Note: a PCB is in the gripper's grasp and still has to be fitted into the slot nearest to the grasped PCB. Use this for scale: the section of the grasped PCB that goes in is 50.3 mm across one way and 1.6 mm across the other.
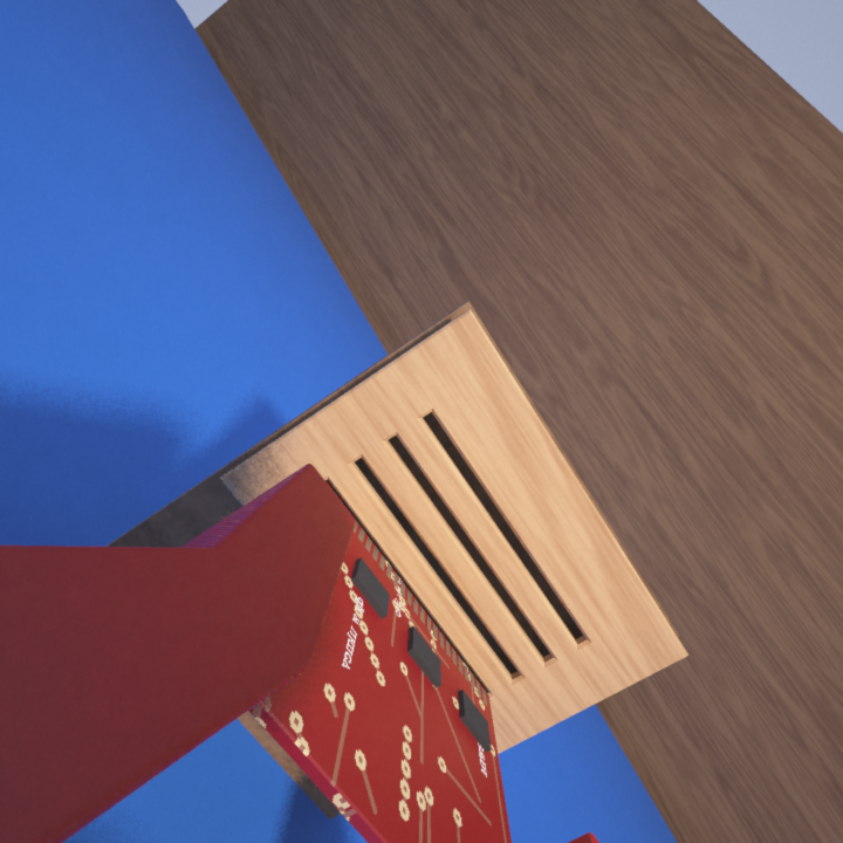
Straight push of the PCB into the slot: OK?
Yes. It's lined up and straight, so guide it straight in.
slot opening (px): [408, 596]
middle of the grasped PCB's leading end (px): [408, 596]
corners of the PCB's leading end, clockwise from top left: [321, 489], [329, 484], [487, 692], [479, 696]
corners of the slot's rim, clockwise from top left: [318, 487], [328, 481], [488, 693], [480, 698]
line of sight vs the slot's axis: 33.6°
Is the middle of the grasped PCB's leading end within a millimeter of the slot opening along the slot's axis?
yes
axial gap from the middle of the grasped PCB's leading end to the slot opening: 0.2 mm
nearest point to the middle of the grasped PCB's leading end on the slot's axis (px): [408, 596]
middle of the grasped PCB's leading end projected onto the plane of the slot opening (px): [408, 595]
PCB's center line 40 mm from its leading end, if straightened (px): [393, 839]
